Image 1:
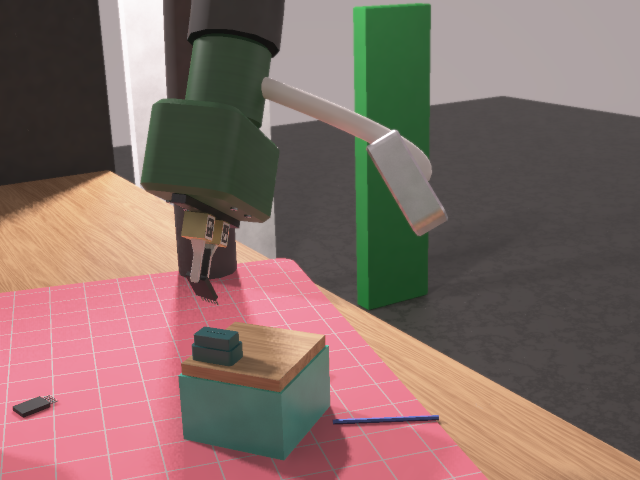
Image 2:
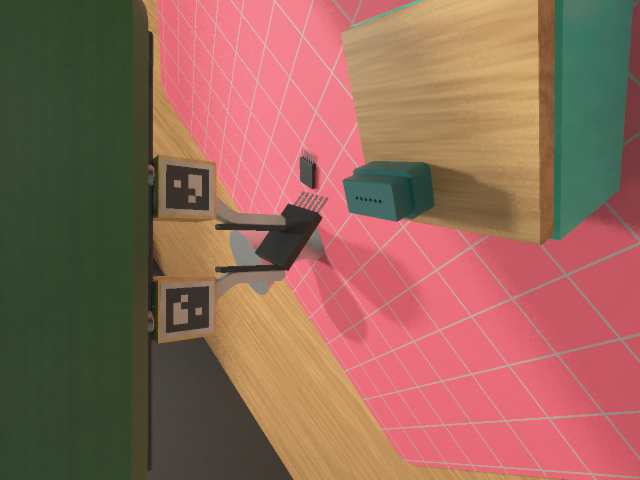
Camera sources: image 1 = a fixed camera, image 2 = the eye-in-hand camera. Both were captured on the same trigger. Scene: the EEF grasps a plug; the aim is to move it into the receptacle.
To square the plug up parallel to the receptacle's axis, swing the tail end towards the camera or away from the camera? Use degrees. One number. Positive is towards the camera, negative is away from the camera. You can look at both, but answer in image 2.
+12

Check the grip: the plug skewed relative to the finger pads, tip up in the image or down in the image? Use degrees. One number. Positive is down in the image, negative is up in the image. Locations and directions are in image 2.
-55

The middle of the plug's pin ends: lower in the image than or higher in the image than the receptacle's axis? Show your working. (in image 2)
Tip at (315, 194), receptacle at (368, 199)
Gap along the axis ≈ 17.9 mm
Pushed straight in, it lands at (351, 178)
Its miss has a component of 26.1 px up in the image
Scale that way ≈ 2.61 px/mm
Offset = 26.1 / 2.61 = 10.0 mm
Final answer: Higher

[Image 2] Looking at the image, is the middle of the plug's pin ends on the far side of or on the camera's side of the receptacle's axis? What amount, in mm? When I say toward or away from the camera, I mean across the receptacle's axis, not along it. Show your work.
Image 2: tip at (315, 194), receptacle at (368, 199)
Image 1: tip at (210, 302), receptacle at (216, 332)
Let g be the gap along the axis, d the offset away from image 2's camera, and s the offset downward in image 2
s ≈ -10.0 mm
In image 2 it looks 16.4 mm out along the axis: 0.78 g + 0.62 d + 0.03 s = 16.4
In image 1 it looks -2.3 mm across the axis (right is positive): -0.98 d - 0.18 s = -2.3
Solving: g = 18.1 mm, d = 4.2 mm
Final answer: Far side, 4.2 mm

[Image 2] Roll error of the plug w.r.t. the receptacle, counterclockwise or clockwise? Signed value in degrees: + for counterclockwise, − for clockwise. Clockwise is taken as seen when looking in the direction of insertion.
-9

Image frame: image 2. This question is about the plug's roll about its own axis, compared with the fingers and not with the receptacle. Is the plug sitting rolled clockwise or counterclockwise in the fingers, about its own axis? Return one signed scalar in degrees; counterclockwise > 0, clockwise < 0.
-29
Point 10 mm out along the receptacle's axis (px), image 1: (215, 319)
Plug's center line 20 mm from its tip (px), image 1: (201, 284)
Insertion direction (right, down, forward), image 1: [0.03, 0.95, 0.30]
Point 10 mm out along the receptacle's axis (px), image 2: (348, 209)
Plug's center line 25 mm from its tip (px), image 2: (277, 251)
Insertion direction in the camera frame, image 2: [0.77, -0.40, 0.49]
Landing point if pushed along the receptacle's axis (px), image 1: (212, 326)

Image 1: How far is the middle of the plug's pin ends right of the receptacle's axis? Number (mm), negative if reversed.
-2.3

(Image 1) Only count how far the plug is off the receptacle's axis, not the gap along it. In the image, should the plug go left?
No
